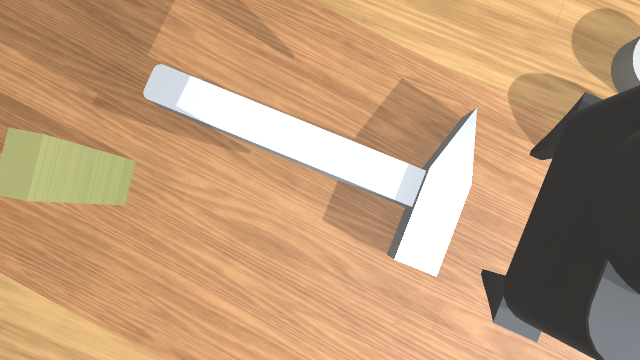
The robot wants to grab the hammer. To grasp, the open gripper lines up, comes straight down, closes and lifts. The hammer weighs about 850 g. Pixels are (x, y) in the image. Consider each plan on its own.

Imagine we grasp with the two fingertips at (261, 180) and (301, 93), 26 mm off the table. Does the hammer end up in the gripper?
No

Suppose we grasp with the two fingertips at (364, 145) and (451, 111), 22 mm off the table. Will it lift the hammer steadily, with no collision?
No.

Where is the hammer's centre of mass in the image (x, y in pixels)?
(418, 195)
